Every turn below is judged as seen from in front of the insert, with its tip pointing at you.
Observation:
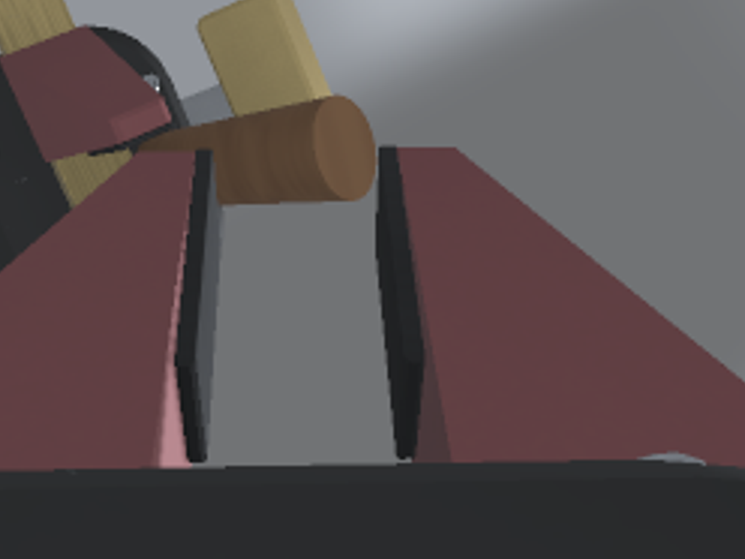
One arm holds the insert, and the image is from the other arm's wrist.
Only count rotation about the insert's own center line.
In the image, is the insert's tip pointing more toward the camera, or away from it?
Toward
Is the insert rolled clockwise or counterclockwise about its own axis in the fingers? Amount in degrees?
9.8 deg clockwise
